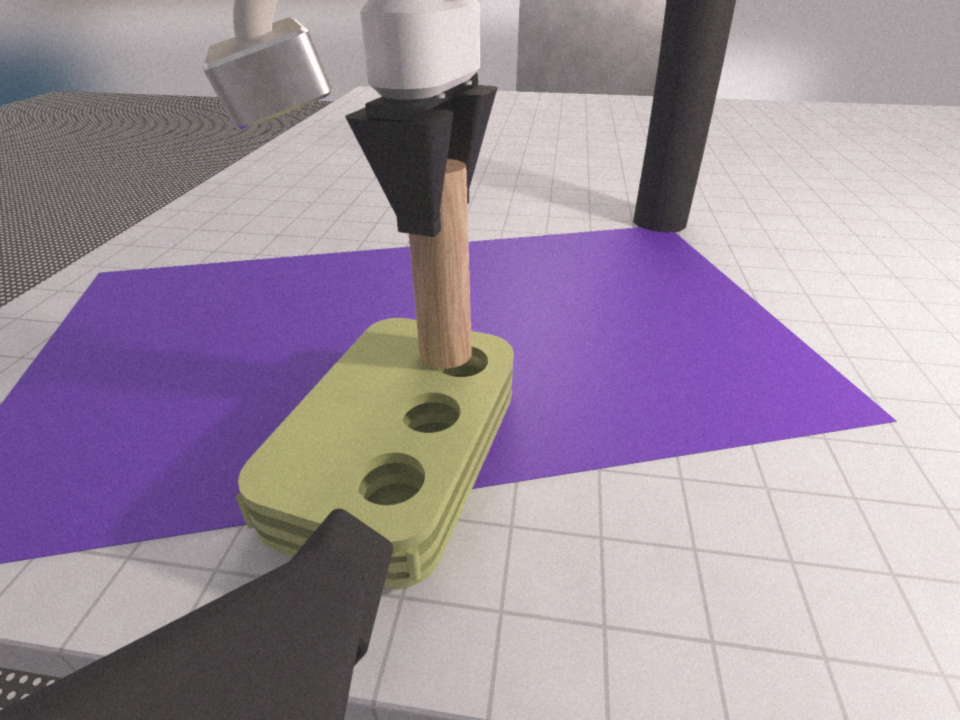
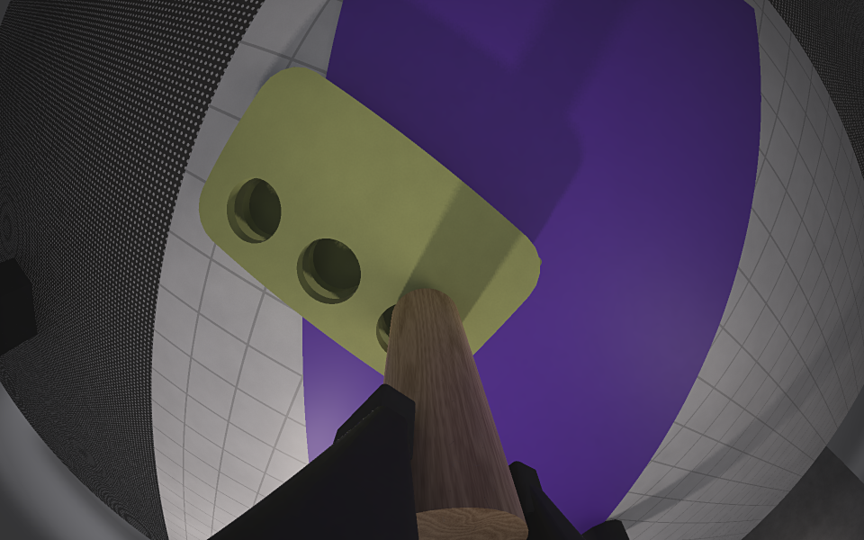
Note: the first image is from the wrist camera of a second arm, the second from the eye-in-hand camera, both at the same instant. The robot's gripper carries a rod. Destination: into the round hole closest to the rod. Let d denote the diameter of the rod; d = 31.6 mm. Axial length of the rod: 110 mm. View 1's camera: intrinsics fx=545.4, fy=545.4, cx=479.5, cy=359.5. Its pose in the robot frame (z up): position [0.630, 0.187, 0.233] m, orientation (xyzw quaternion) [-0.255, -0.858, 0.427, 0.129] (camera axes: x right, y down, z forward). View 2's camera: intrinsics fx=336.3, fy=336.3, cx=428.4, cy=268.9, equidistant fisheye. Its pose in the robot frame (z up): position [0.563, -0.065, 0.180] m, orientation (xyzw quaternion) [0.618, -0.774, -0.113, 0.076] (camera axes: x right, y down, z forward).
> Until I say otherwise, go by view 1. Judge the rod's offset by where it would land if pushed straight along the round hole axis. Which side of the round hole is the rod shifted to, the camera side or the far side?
The far side, 5 mm.
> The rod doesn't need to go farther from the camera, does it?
No, it doesn't.
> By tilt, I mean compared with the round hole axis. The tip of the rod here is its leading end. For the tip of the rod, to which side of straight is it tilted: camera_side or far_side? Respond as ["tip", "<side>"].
["tip", "camera_side"]
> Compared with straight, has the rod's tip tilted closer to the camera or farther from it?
Closer to the camera.
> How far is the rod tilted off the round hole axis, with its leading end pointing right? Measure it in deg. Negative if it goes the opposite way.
1
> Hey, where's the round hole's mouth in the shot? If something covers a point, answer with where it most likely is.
(461, 360)
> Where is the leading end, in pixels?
(445, 353)
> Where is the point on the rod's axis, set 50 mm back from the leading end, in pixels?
(441, 278)
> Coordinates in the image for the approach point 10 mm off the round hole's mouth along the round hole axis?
(461, 347)
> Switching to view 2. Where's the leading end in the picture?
(425, 320)
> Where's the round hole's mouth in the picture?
(408, 333)
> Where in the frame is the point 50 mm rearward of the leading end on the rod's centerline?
(431, 382)
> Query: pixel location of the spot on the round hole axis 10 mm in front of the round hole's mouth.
(407, 343)
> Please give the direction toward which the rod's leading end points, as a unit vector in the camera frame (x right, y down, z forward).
[-0.05, -0.27, 0.96]
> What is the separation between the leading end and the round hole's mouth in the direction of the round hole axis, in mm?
1 mm
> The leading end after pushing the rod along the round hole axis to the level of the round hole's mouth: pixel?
(425, 319)
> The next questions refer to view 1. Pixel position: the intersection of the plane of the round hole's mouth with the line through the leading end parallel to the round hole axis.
(445, 355)
